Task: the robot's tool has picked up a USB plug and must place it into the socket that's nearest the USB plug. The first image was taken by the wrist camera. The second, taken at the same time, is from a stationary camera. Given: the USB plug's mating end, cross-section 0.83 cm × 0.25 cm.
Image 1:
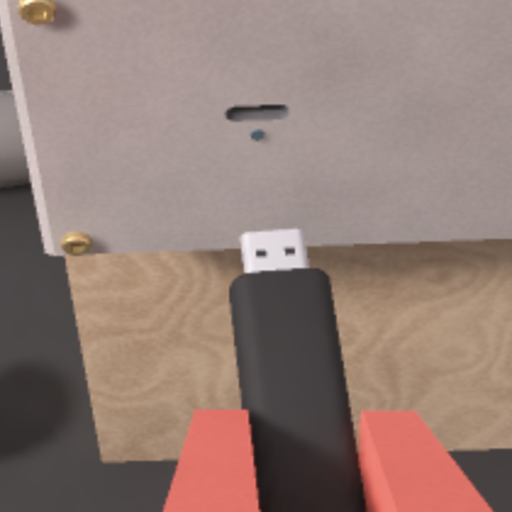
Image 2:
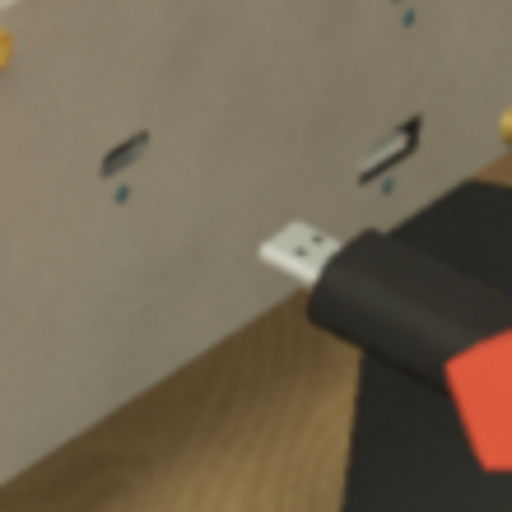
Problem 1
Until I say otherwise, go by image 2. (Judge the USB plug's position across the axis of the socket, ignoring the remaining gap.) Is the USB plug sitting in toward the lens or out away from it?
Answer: out

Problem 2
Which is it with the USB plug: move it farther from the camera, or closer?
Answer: Move it closer to the camera, 2.5 mm.

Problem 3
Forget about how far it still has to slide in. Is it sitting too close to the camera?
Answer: No

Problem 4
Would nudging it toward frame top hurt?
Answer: No

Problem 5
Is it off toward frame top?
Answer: No

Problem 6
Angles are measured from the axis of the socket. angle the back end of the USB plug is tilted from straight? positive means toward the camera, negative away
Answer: -7.9°

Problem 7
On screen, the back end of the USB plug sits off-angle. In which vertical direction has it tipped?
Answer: Down

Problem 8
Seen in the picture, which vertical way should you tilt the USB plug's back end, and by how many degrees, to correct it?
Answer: Up, 6.0°

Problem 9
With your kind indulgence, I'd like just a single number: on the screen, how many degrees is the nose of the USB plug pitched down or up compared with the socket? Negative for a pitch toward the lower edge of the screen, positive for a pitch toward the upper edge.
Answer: +6.0°
